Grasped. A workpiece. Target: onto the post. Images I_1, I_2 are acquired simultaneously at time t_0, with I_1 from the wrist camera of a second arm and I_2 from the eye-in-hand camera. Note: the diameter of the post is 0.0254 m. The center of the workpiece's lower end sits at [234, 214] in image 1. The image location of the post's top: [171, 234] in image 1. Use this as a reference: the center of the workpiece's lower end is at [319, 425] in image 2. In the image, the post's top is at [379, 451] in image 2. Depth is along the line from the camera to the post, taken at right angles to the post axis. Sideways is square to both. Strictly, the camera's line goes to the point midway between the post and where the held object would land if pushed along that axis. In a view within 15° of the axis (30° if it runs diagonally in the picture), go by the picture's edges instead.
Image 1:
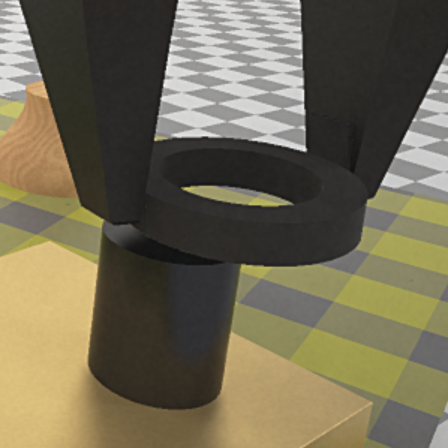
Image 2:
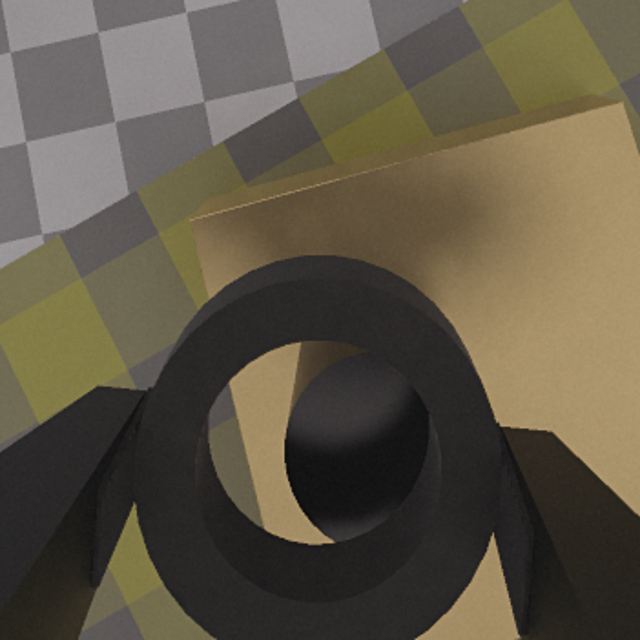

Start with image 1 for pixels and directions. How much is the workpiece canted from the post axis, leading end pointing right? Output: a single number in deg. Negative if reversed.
1.8
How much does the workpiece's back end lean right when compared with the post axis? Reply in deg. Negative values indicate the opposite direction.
-1.8
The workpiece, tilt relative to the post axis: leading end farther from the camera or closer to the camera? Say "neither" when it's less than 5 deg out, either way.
neither
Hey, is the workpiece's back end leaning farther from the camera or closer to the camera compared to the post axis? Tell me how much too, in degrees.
1.4 deg closer
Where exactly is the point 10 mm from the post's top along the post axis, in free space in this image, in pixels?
[178, 185]
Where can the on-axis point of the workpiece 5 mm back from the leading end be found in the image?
[236, 189]
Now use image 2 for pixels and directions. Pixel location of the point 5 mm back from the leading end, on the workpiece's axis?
[318, 452]
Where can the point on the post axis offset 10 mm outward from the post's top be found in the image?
[383, 508]
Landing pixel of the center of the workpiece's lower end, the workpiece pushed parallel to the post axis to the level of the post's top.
[321, 397]
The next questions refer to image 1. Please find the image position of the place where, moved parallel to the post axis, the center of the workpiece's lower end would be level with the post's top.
[229, 244]
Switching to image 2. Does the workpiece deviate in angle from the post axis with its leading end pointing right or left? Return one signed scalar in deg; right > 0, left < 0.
-2.3
